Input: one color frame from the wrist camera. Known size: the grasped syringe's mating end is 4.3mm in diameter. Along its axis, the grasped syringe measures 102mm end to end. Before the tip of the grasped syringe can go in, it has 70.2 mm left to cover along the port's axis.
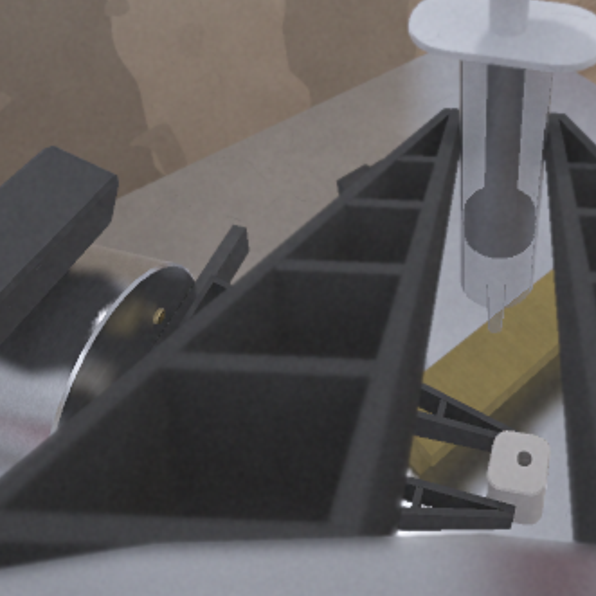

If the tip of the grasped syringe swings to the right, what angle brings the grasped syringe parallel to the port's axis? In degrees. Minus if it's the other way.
1
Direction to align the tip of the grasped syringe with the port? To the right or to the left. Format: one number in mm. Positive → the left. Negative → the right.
-10.0
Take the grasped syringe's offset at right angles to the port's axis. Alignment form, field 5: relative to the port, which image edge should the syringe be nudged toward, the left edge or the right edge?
Right edge
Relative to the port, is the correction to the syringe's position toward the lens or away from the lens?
Away from the lens
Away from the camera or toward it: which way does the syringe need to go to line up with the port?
away
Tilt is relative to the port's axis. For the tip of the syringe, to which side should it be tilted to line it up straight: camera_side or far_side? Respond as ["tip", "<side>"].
["tip", "camera_side"]
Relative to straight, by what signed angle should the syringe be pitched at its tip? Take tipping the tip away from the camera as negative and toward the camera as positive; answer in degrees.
+3°
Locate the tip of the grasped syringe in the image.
(494, 327)
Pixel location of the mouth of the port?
(524, 458)
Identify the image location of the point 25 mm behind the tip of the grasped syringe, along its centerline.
(497, 261)
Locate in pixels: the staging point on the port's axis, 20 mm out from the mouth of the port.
(527, 422)
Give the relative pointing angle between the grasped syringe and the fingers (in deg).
69
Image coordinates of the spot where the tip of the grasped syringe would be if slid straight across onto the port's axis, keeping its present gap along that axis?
(536, 311)
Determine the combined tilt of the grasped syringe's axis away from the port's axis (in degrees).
3
